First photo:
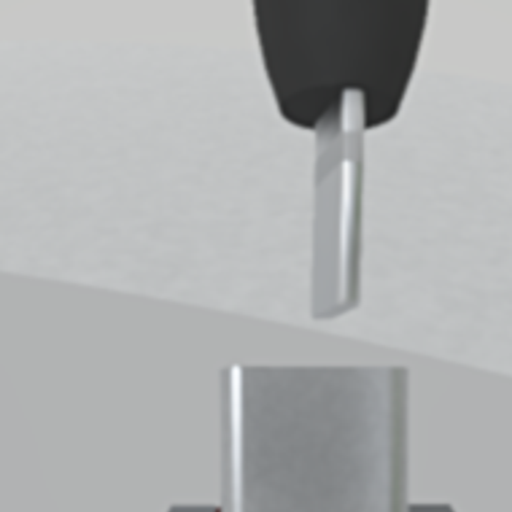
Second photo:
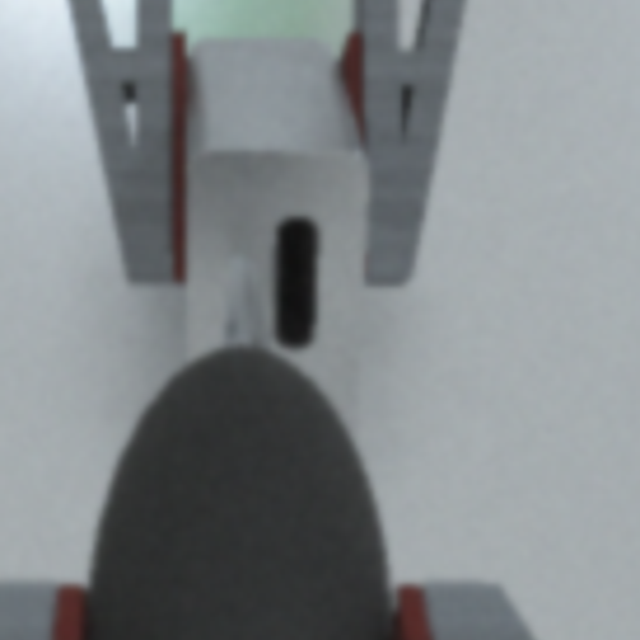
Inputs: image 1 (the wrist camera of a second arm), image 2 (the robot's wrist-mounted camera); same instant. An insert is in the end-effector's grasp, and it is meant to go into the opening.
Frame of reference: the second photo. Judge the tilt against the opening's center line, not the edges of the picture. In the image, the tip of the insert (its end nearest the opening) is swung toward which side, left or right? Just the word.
right
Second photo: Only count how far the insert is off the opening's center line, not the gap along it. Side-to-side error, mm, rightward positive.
-3.9 mm
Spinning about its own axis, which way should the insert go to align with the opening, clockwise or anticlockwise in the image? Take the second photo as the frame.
It should go clockwise.
